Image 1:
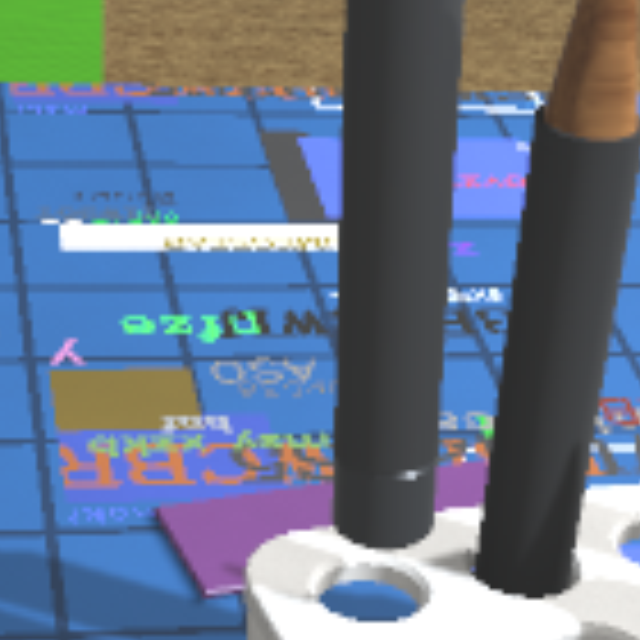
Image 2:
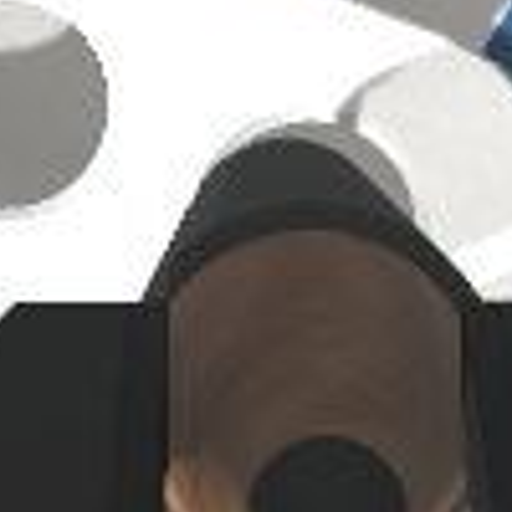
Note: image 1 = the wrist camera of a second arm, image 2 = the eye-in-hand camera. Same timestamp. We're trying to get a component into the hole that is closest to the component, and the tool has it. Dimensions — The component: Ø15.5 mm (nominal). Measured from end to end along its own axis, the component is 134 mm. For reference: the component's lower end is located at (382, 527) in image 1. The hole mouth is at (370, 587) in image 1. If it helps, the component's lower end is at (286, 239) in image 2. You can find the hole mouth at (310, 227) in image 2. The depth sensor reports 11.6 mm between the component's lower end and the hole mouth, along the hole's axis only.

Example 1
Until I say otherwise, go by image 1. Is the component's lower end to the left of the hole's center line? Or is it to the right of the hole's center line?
Right

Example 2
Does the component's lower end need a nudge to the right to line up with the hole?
No

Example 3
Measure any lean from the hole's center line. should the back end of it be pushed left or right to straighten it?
right

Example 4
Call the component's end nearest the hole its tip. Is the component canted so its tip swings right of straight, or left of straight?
Right

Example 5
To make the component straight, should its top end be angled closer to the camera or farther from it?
It should be angled closer to the camera.

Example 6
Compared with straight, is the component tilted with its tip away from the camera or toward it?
It's tilted with its tip toward the camera.

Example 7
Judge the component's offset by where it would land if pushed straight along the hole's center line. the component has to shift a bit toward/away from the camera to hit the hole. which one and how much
away, 1 mm

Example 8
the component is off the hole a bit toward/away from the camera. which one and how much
toward, 1 mm

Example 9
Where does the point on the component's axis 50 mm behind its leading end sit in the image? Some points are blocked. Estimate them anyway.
(396, 208)

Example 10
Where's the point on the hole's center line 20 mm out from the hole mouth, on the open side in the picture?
(380, 476)

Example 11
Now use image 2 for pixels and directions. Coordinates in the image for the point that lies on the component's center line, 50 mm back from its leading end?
(294, 295)

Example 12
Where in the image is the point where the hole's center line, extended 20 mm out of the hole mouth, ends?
(298, 245)

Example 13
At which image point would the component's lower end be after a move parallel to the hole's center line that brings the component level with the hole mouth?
(293, 229)

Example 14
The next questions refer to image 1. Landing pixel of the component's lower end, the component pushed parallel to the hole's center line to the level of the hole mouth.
(376, 590)

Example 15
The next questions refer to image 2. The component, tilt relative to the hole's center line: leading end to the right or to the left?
Left

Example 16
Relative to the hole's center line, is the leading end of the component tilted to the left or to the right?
Left
